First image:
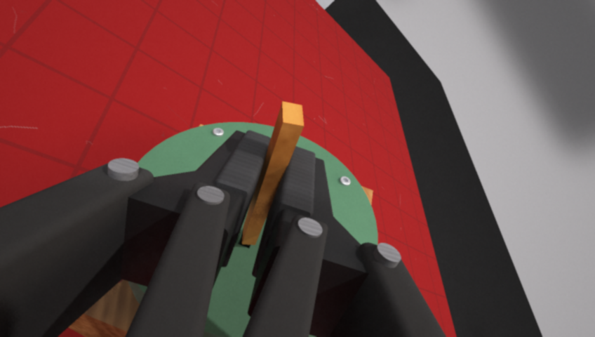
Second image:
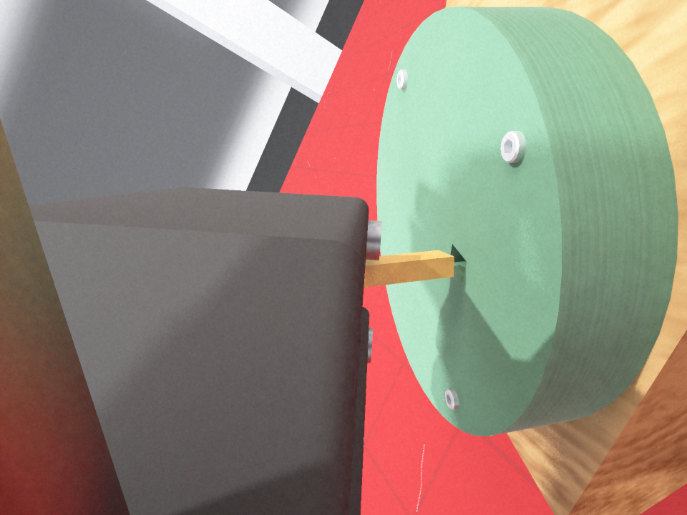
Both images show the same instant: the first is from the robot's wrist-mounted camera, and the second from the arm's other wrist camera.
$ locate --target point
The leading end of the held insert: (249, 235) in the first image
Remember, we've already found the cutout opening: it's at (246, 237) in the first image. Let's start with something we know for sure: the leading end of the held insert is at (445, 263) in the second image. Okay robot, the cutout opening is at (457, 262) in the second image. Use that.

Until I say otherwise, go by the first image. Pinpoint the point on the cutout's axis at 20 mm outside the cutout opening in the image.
(254, 204)

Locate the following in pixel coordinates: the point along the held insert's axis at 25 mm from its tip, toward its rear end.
(262, 197)

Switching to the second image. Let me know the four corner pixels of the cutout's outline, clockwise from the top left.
(452, 243), (466, 261), (462, 281), (448, 262)

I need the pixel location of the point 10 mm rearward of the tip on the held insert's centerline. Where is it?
(405, 267)

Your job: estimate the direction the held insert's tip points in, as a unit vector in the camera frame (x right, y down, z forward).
[0.96, -0.09, 0.26]

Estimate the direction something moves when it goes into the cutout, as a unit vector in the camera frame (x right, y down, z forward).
[0.98, -0.10, 0.17]

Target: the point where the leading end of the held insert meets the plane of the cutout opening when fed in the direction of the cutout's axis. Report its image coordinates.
(460, 261)

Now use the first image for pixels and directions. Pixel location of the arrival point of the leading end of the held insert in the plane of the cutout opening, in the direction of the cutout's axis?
(247, 240)

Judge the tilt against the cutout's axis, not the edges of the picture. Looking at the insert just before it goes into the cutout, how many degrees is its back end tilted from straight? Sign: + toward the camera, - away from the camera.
+5°

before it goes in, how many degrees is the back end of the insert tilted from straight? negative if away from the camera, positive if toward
+5°

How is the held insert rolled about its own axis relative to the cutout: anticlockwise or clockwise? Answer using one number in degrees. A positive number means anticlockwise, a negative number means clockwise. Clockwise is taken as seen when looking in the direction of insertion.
20

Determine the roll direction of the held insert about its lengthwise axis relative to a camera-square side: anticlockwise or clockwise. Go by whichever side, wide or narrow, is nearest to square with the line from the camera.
anticlockwise

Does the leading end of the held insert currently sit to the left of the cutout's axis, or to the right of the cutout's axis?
right

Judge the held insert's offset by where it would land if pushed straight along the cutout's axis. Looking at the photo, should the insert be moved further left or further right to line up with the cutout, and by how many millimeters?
Further left, 0.9 mm

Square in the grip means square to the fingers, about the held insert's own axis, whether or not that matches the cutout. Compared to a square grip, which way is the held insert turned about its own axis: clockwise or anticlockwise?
anticlockwise
